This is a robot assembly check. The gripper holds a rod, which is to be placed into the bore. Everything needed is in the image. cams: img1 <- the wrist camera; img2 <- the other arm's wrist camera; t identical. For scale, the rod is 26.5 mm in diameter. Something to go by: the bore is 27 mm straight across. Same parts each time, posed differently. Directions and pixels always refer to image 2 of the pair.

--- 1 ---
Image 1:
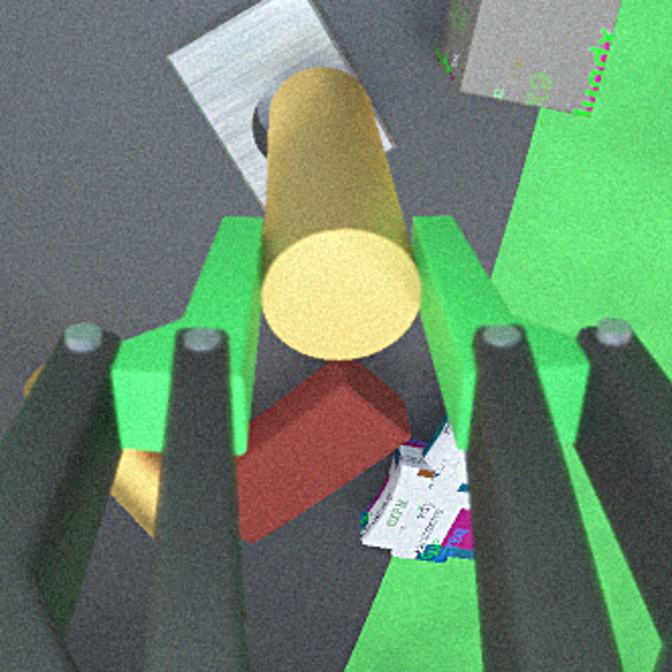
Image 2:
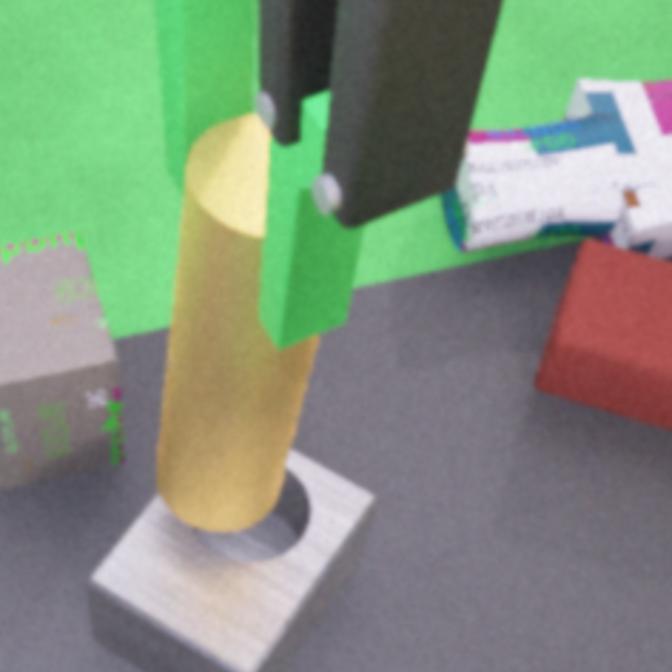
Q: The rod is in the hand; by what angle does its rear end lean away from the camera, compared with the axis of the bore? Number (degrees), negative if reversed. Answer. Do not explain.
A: +4
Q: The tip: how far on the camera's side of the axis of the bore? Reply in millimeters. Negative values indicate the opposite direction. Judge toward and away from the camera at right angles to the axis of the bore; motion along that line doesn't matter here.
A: -1
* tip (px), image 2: [218, 478]
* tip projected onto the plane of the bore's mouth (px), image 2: [216, 500]

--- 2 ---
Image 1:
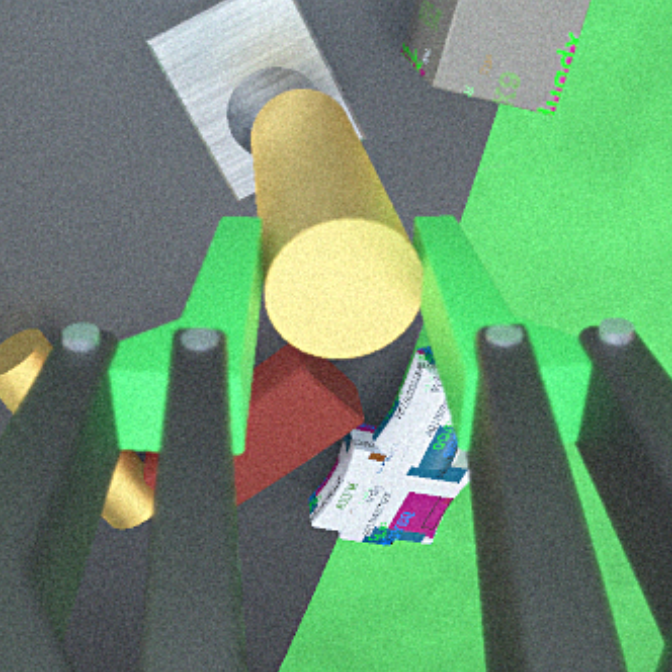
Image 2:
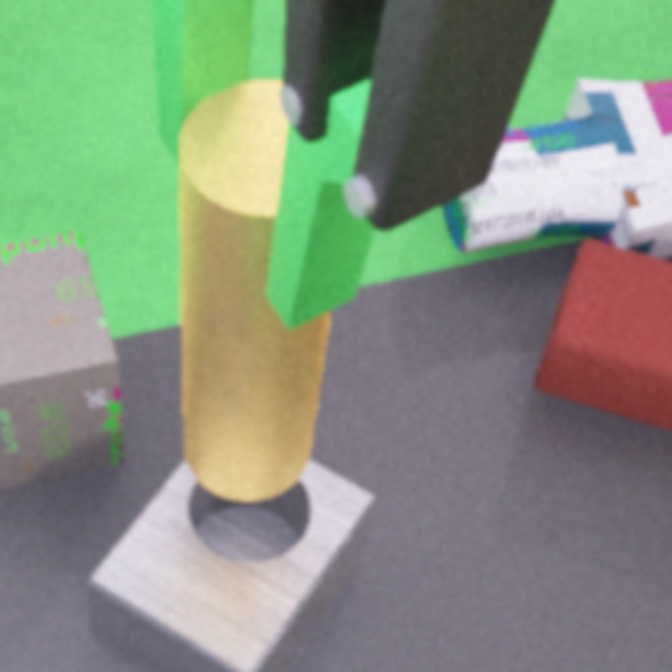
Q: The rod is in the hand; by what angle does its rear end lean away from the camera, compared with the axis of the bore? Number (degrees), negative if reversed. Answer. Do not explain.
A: -1
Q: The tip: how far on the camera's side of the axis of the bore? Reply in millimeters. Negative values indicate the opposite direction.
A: -6
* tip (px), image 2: [246, 445]
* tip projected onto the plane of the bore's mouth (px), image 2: [243, 483]

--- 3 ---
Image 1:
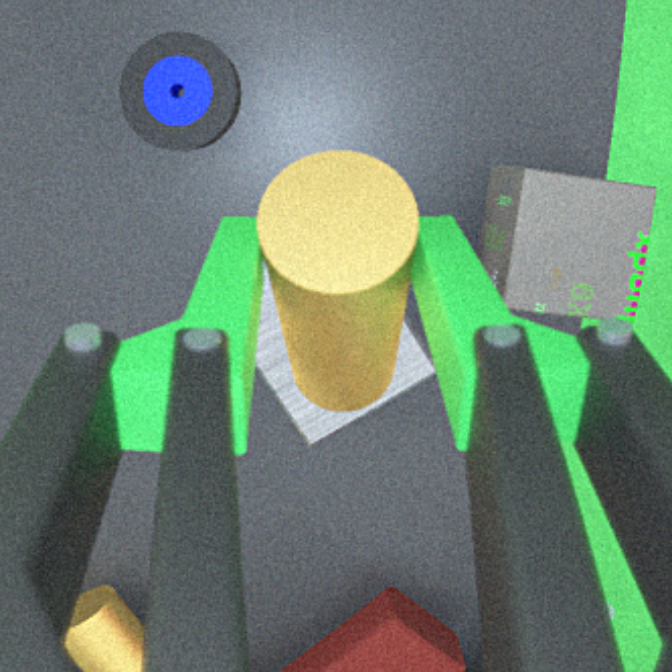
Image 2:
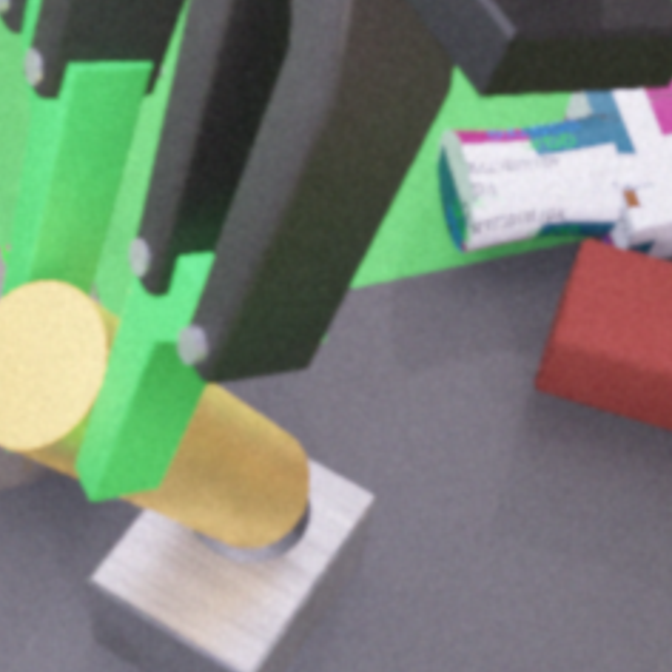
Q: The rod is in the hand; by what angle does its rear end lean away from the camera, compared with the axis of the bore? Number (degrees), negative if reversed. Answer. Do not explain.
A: -20
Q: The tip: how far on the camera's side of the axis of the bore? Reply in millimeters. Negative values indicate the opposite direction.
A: 0
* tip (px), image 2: [252, 487]
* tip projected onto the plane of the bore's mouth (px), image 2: [250, 507]

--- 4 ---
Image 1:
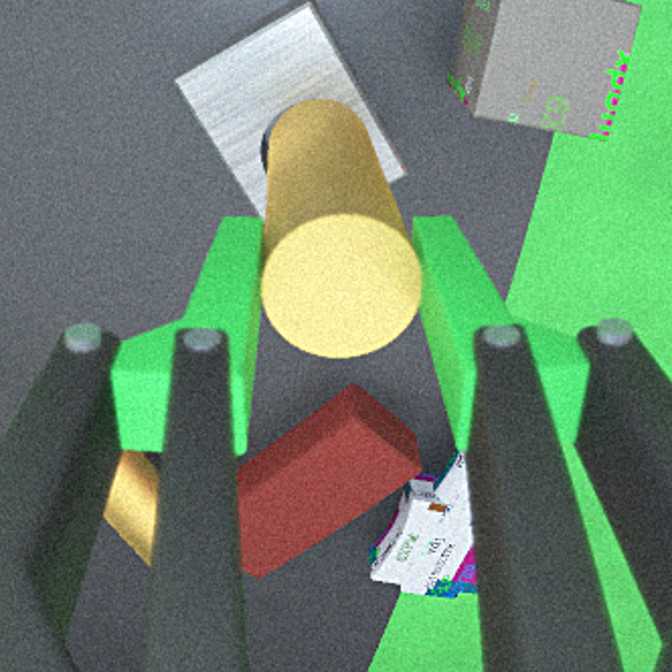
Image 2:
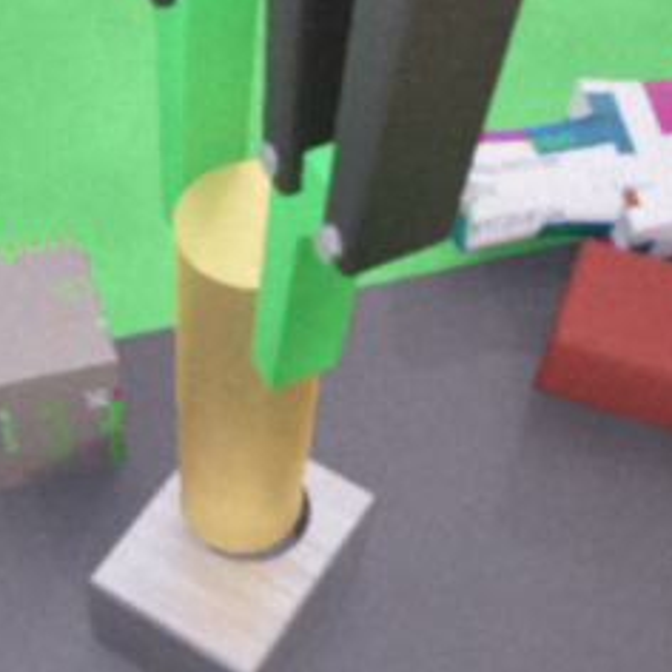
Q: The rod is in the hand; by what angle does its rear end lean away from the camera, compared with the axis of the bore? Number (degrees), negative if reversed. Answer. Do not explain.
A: +1
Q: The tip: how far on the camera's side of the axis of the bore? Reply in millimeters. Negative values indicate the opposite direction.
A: -1
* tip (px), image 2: [239, 499]
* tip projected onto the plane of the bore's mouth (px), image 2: [239, 503]

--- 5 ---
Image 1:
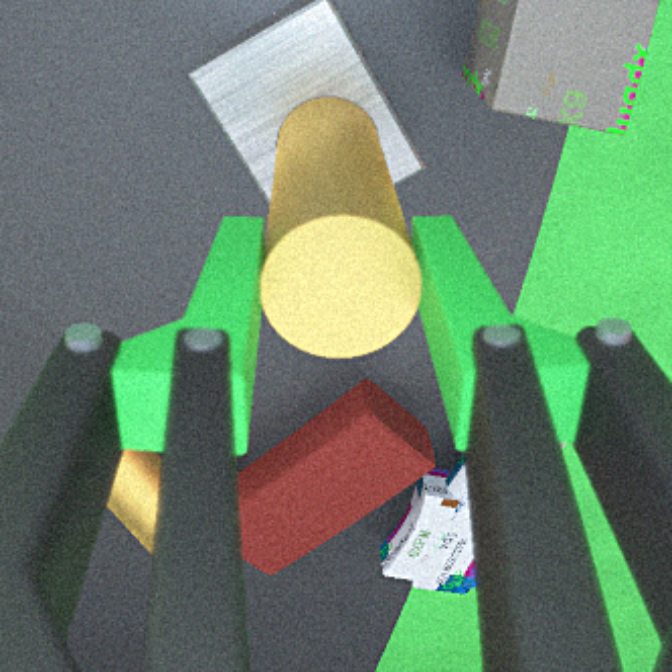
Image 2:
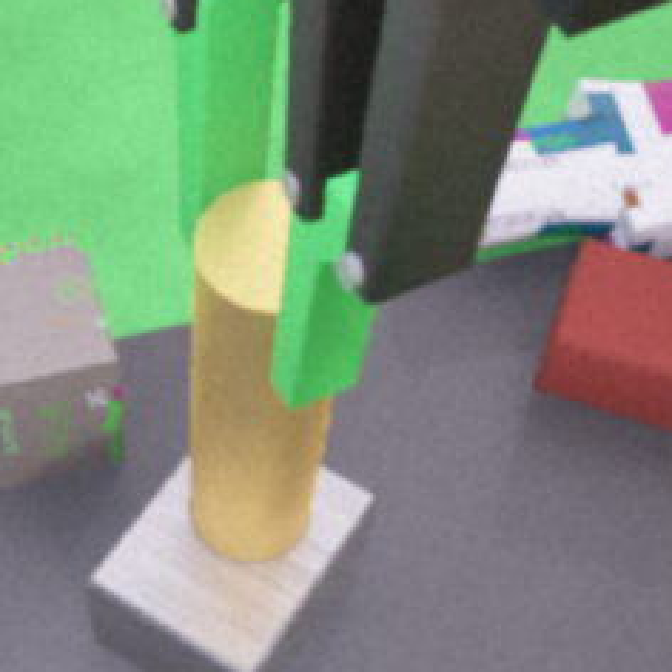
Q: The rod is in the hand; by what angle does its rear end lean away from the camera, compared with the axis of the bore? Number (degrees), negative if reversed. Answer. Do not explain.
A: 0
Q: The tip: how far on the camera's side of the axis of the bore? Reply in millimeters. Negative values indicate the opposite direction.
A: 0
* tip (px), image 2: [249, 507]
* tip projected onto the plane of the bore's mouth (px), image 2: [249, 508]
